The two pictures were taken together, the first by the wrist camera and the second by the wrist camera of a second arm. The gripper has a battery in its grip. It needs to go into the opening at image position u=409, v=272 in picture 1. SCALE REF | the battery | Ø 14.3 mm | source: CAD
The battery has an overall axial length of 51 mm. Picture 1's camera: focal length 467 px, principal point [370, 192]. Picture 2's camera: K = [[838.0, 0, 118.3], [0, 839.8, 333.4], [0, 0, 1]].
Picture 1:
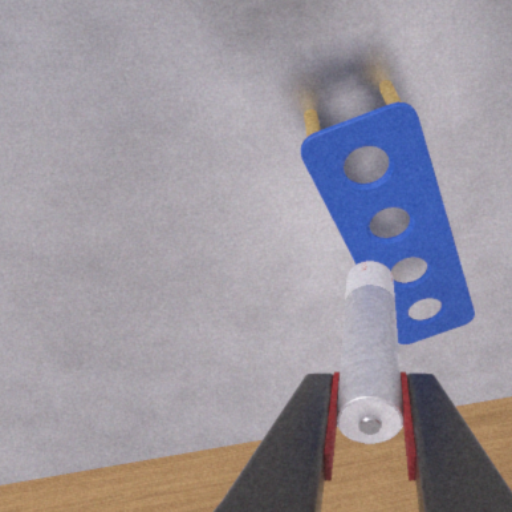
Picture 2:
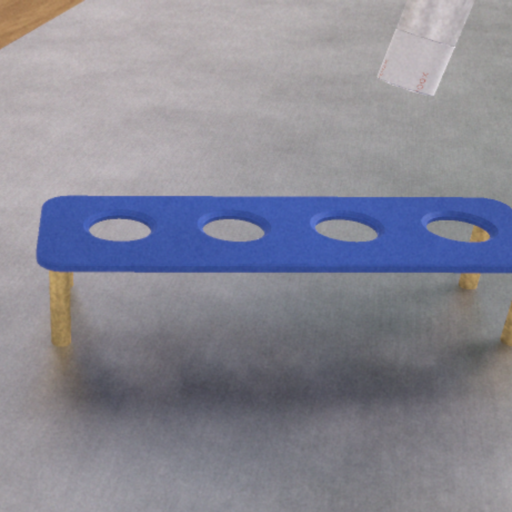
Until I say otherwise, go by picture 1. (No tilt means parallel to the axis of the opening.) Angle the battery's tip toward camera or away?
toward
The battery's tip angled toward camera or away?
away
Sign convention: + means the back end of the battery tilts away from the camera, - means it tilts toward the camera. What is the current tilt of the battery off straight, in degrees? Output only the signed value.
-14
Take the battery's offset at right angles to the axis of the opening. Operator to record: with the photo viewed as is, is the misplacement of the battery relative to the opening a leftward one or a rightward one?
Leftward
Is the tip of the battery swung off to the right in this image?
Yes.
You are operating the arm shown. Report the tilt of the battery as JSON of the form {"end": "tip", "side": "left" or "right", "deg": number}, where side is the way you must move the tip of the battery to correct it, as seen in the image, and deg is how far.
{"end": "tip", "side": "left", "deg": 7}
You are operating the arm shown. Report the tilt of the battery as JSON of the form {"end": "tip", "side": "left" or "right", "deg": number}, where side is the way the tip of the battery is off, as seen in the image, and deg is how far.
{"end": "tip", "side": "right", "deg": 7}
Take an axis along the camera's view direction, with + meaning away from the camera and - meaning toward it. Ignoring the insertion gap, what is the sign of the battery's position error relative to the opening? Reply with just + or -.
-
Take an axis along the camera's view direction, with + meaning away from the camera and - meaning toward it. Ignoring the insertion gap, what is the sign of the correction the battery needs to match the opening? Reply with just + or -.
+
